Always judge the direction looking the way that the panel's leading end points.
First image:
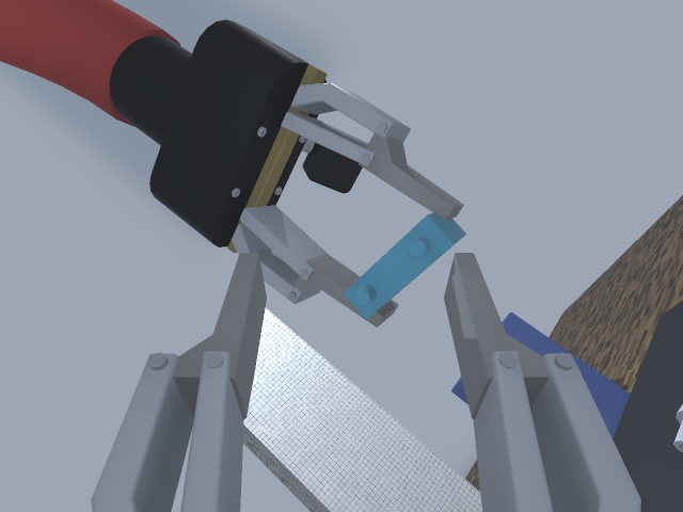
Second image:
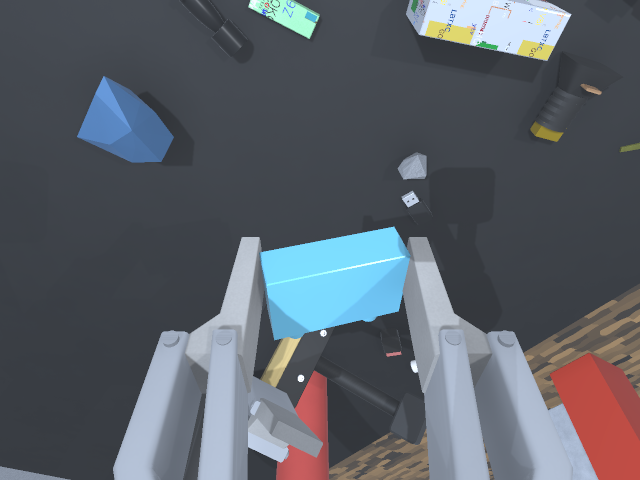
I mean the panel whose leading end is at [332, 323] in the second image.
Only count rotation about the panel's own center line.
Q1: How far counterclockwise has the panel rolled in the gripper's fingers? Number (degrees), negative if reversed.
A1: 15
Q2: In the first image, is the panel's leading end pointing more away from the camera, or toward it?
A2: toward
